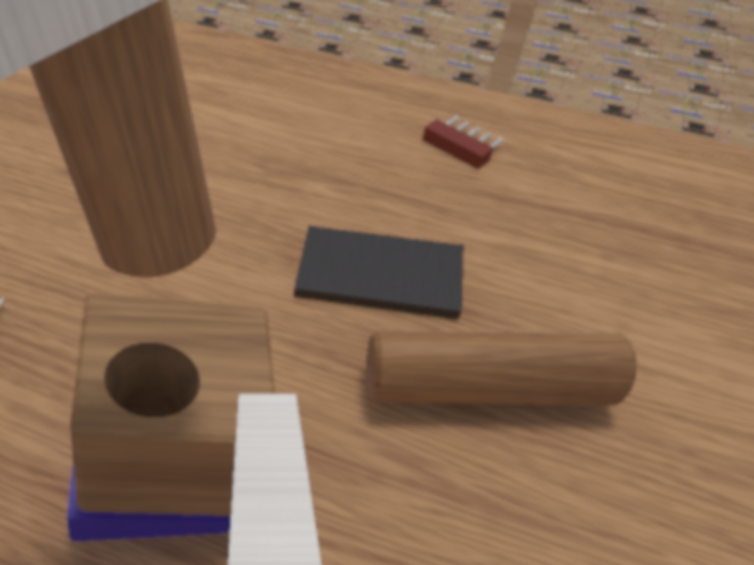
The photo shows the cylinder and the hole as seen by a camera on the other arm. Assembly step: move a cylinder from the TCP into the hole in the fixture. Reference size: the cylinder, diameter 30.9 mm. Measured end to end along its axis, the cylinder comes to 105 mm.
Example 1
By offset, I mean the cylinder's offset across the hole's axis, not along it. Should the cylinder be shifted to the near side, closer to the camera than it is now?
Yes

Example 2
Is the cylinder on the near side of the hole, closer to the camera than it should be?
No

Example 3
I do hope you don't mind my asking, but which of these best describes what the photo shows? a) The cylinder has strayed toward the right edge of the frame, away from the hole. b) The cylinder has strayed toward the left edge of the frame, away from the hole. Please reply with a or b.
b

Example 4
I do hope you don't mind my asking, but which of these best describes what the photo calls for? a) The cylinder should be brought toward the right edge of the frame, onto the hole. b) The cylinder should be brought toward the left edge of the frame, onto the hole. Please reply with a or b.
a

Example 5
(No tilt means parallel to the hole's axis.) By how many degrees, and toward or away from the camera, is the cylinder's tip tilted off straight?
6.1 degrees, toward the camera.

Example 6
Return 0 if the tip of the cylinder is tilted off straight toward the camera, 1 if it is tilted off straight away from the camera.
0

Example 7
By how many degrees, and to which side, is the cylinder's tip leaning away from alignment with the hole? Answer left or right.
17.9 degrees, right

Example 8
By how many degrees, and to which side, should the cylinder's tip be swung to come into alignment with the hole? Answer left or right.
17.9 degrees, left
